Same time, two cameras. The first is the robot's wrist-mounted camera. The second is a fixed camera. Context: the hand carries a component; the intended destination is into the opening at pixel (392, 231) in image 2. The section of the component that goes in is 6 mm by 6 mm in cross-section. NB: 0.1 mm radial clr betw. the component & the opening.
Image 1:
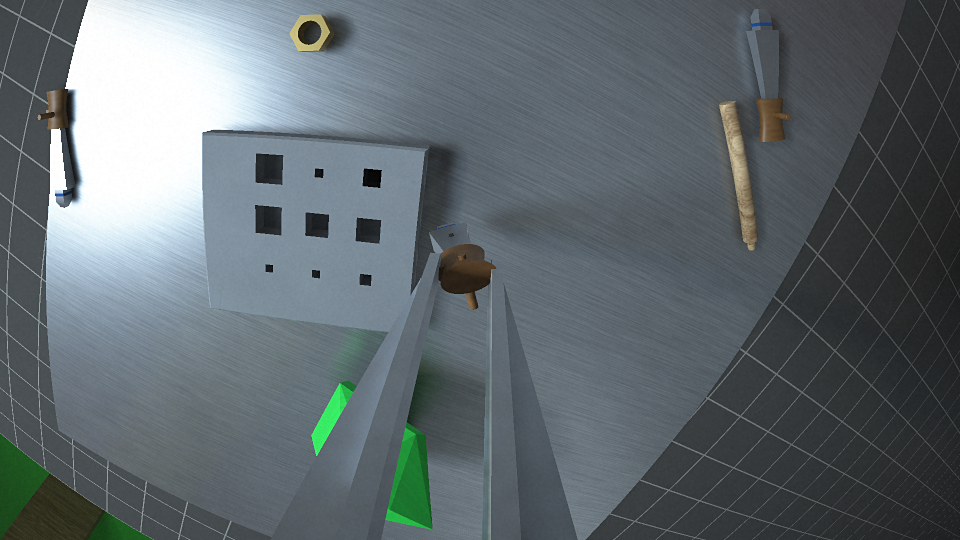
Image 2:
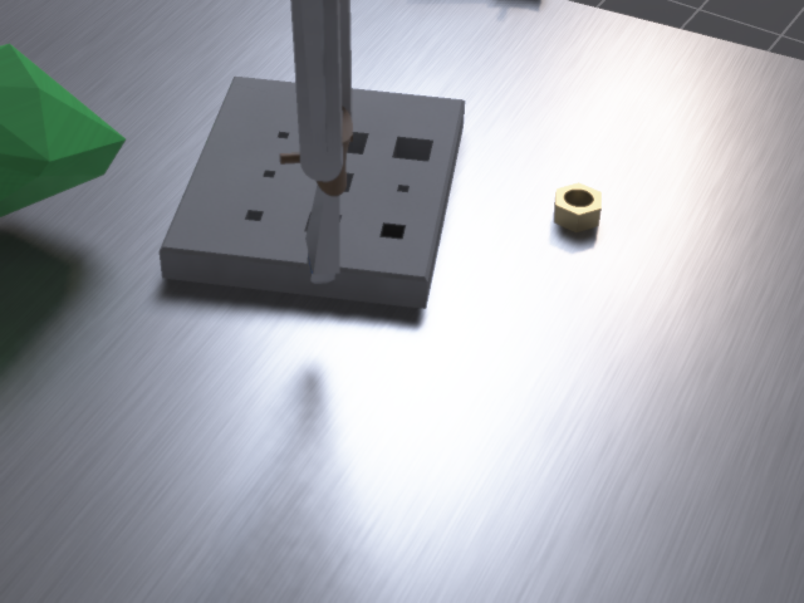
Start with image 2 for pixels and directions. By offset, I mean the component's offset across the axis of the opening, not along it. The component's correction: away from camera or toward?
Away from the camera.
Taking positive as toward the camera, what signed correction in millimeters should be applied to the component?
-24.8 mm
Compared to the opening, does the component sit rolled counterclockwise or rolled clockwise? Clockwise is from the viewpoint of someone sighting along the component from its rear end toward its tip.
counterclockwise
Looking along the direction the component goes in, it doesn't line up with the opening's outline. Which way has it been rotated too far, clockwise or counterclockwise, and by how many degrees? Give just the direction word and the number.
counterclockwise 20.6
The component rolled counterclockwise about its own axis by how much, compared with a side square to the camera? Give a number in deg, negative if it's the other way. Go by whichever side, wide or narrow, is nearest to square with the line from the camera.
13.8
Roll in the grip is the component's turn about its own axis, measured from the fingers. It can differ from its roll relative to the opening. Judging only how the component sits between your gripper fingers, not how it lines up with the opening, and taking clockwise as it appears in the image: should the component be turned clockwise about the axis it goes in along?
Yes
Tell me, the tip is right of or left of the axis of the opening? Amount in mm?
18.9 mm left
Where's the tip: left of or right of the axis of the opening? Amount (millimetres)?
18.9 mm left
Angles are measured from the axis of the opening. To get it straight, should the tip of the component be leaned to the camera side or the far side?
Lean it 6.9° to the camera side.
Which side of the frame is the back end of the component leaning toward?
Right
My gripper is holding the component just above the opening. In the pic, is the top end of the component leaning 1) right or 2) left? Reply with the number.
1
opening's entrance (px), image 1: [372, 178]
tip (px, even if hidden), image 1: [447, 231]
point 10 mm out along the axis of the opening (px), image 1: [366, 184]
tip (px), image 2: [319, 279]
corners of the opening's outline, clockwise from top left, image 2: [383, 222], [406, 225], [402, 239], [379, 237]
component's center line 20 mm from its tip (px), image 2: [325, 223]
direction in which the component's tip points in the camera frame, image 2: [-0.11, 0.66, 0.75]
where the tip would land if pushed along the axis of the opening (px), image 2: [320, 292]
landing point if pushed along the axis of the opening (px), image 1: [447, 227]
